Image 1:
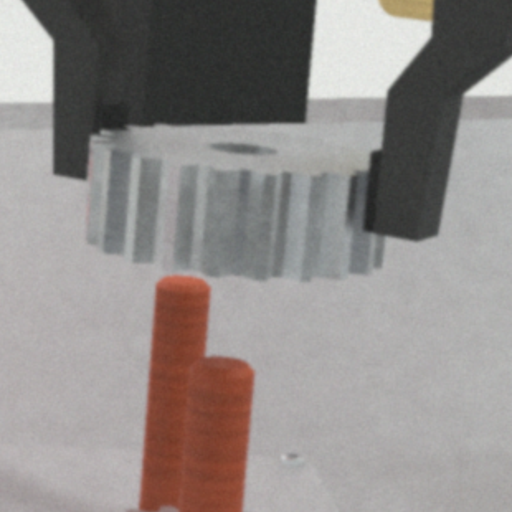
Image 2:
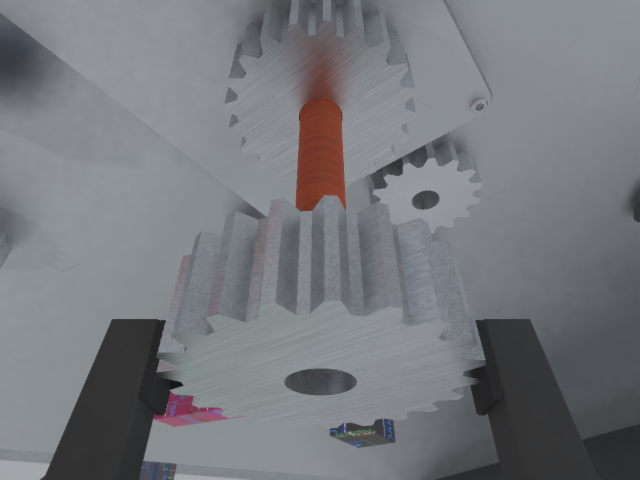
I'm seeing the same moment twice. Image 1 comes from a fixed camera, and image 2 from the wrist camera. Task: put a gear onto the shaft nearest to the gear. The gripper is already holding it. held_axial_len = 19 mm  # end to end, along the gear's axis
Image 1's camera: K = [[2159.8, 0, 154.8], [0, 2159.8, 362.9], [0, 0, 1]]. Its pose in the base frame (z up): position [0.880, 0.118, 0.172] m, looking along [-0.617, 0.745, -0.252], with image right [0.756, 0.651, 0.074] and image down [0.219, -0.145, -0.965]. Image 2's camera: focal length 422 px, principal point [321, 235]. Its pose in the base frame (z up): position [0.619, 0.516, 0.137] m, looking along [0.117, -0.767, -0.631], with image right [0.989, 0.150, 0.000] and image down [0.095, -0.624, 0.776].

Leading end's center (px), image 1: [233, 248]
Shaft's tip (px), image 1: [223, 362]
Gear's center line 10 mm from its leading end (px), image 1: [238, 197]
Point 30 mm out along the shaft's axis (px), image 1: [236, 211]
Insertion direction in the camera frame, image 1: [-0.07, 0.96, 0.25]
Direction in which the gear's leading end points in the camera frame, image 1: [-0.08, 0.97, 0.24]
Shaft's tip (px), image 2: [320, 213]
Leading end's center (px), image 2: [320, 292]
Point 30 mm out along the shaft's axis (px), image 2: [320, 324]
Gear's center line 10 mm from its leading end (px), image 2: [320, 335]
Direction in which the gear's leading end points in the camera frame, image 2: [0.00, -0.77, 0.64]
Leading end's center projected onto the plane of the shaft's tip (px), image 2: [320, 213]
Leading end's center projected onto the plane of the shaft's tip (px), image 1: [224, 362]
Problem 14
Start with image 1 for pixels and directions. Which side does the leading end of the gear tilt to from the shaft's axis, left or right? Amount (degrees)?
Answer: 0.3 degrees left
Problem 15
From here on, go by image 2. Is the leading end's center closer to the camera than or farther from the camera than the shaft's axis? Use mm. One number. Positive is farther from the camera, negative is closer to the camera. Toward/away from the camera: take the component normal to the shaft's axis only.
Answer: -0.2
